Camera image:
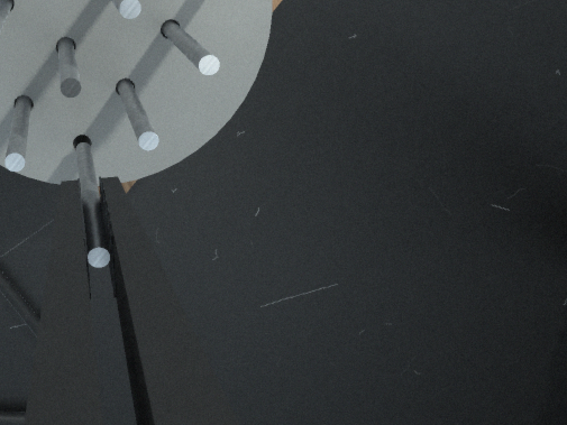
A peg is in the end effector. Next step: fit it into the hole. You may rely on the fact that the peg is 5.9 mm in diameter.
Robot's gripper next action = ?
It's lined up and straight, so push it straight in.
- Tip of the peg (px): (83, 149)
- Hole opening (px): (82, 143)
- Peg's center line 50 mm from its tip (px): (93, 217)
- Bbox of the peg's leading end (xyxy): [75, 142, 91, 156]
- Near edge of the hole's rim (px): (81, 135)
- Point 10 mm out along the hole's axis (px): (83, 154)
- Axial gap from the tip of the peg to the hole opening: 5.8 mm
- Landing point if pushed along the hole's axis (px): (82, 143)
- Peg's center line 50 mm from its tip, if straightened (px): (93, 217)
